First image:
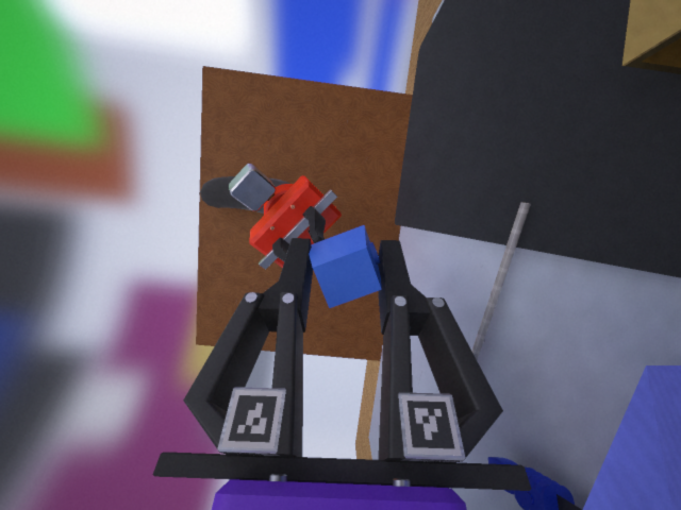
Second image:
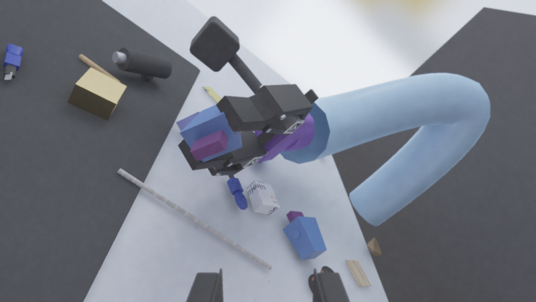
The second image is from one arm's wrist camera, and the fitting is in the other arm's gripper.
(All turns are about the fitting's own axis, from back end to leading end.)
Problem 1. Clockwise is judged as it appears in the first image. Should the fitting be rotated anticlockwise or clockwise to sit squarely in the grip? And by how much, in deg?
clockwise, 22°
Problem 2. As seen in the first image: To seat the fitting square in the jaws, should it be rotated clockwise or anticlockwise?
clockwise
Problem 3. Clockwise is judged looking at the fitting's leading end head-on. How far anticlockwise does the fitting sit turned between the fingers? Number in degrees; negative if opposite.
-22
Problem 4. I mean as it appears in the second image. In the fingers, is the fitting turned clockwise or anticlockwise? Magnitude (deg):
clockwise, 22°
